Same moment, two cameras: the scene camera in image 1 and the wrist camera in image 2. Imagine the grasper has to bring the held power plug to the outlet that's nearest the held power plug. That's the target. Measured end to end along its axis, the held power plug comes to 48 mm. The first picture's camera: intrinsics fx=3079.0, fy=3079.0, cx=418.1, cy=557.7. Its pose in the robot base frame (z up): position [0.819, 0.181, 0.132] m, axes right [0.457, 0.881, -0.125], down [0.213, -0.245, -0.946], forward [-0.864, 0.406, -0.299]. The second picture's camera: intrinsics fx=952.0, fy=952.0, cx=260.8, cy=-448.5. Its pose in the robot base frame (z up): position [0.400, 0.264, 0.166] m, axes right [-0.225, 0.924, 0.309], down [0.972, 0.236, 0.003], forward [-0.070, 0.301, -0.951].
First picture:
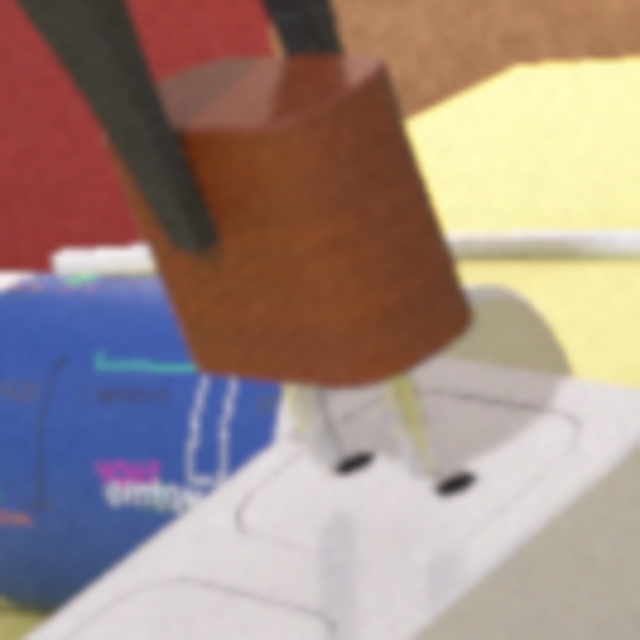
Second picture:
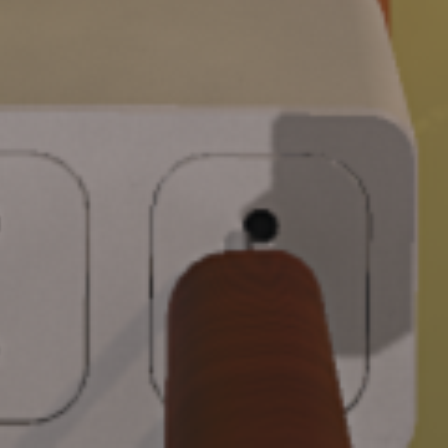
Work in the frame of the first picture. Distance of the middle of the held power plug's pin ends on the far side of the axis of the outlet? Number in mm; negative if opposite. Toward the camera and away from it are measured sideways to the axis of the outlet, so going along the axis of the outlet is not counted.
-1.9

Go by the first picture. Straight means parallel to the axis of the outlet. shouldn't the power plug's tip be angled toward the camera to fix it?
no

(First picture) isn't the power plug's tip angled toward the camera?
yes

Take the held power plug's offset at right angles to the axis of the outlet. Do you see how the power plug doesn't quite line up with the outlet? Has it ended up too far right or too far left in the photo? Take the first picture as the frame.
It's ended up too far left.

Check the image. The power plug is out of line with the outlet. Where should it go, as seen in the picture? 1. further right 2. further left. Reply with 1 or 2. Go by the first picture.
1

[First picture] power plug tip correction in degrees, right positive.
3

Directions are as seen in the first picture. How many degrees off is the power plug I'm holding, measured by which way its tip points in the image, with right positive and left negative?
-3°
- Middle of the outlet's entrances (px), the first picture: (404, 474)
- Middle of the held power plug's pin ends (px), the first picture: (377, 466)
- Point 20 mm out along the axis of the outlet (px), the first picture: (344, 333)
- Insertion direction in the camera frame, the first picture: [0.35, 0.81, 0.47]
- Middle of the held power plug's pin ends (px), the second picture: (237, 309)
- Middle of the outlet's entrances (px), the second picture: (259, 290)
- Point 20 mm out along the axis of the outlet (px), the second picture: (259, 411)
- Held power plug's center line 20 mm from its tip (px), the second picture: (247, 429)
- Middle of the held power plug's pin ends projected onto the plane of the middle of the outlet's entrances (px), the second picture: (238, 291)
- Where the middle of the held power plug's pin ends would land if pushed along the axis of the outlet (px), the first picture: (387, 489)
